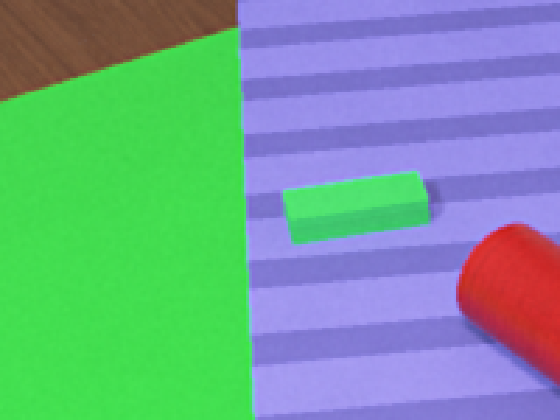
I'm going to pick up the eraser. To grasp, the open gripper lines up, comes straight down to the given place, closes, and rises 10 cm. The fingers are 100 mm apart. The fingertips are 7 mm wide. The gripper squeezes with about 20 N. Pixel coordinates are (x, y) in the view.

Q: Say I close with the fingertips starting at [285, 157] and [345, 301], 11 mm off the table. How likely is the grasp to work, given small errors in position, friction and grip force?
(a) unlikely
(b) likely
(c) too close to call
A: c
